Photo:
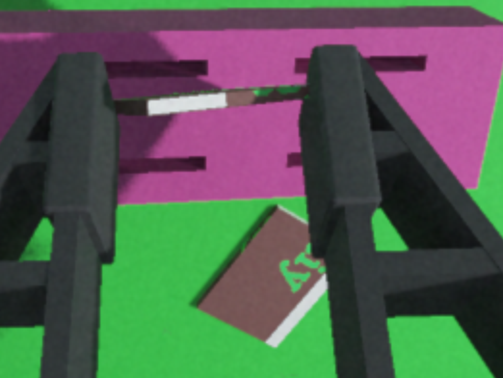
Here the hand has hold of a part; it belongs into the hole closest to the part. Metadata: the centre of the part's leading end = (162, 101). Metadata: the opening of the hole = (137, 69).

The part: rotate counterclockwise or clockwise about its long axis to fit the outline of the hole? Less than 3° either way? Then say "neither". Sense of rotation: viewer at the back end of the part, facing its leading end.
neither
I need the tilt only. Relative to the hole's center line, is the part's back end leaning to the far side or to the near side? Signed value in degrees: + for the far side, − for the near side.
-18.4
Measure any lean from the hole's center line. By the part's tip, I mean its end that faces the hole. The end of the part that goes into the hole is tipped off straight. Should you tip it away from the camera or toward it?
toward
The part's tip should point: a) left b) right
b
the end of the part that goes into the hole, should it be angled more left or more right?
right
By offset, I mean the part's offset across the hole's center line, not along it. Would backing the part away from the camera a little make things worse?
Yes
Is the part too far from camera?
Yes
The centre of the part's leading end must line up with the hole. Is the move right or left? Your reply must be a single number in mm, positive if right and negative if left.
-3
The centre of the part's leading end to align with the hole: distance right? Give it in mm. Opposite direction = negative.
-3
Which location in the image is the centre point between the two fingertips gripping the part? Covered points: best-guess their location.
(207, 89)
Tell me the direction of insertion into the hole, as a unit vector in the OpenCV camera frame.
[-0.13, -0.43, 0.89]
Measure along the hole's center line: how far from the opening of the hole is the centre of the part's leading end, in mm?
3 mm
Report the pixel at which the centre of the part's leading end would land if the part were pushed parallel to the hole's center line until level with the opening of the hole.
(160, 94)
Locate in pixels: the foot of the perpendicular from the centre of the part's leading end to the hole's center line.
(138, 75)
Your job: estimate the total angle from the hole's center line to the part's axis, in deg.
24.4
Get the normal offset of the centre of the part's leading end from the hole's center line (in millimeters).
6
